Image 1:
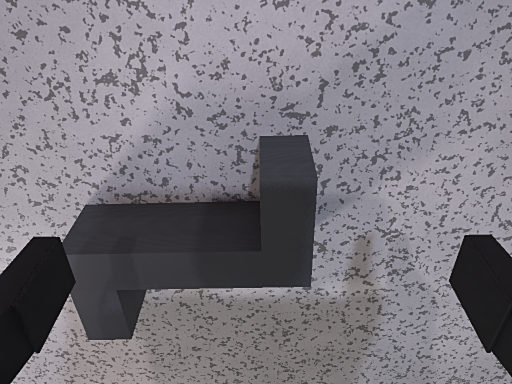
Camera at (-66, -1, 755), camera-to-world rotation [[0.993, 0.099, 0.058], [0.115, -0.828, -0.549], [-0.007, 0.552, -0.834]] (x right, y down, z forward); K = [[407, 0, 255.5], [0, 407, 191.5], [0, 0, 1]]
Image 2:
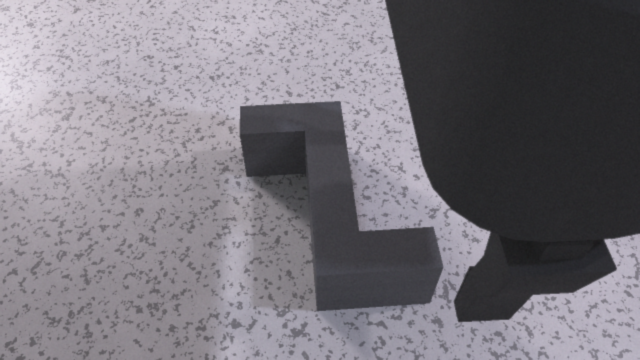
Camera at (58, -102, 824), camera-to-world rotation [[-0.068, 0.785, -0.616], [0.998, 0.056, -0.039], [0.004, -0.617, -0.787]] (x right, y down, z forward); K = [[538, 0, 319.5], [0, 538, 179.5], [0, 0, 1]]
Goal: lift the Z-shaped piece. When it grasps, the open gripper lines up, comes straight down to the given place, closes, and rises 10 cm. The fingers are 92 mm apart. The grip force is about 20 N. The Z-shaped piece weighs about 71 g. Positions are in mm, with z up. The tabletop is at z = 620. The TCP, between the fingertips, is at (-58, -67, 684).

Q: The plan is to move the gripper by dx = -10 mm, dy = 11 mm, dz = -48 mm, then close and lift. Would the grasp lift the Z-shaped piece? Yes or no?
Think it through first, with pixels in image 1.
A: Open fingertips: (89, 128) and (376, 125)
Their height above the table: 15 mm
Way in: clear.
Between the pads: nothing. They close 3 mm to the side of it.
Answer: No

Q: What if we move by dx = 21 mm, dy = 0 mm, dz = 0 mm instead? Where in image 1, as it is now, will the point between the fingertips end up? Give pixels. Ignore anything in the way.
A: (349, 267)

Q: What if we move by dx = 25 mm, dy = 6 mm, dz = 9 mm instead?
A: (378, 280)

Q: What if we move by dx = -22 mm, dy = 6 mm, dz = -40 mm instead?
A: (190, 148)
